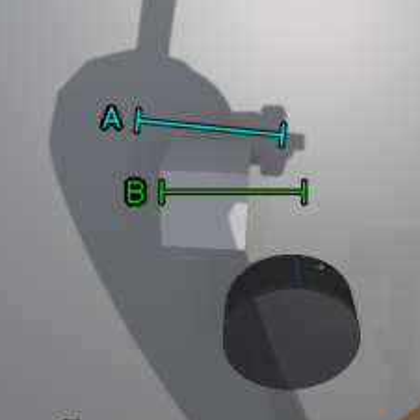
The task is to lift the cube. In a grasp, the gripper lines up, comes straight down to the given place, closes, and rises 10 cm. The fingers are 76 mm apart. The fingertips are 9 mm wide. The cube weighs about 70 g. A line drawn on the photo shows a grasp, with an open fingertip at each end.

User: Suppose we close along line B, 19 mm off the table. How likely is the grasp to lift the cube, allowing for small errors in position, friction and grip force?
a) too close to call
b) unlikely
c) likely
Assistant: c
